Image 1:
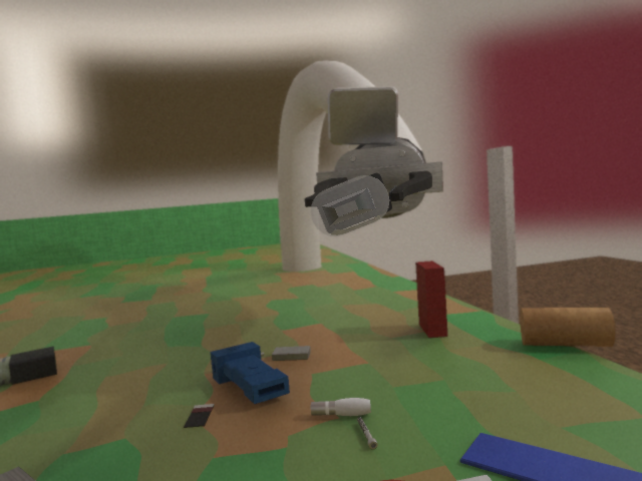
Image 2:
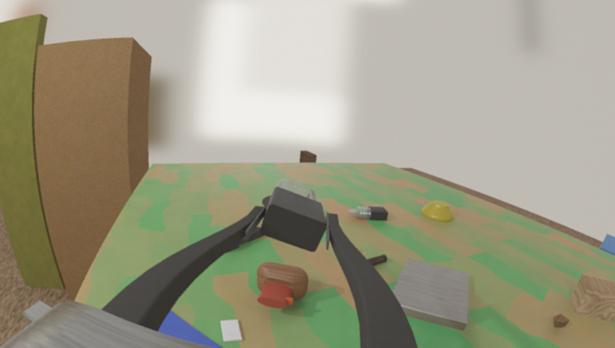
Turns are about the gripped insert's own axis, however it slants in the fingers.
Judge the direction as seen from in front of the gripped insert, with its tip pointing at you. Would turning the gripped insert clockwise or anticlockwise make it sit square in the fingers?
clockwise
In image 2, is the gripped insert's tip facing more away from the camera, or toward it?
away
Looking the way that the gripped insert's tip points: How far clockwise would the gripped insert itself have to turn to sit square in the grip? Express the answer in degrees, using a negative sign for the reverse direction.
-18
